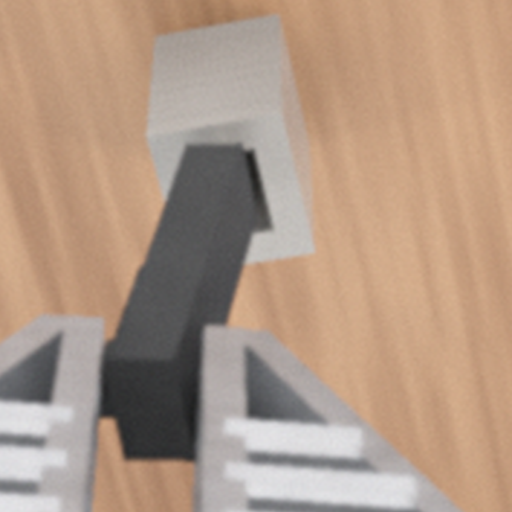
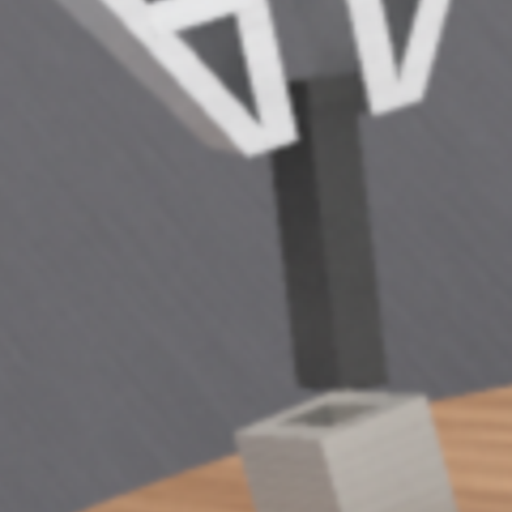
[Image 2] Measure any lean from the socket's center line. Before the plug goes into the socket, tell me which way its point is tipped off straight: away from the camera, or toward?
Toward
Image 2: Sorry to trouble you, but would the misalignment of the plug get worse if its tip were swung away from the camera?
No
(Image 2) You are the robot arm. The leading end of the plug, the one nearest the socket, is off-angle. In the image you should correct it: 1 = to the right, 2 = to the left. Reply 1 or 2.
1
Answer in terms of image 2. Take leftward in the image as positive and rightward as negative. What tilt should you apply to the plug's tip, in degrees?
-9.1°
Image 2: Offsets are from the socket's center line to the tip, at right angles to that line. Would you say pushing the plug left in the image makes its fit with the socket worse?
No
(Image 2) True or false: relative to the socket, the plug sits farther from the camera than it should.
False
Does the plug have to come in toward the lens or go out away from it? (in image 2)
out
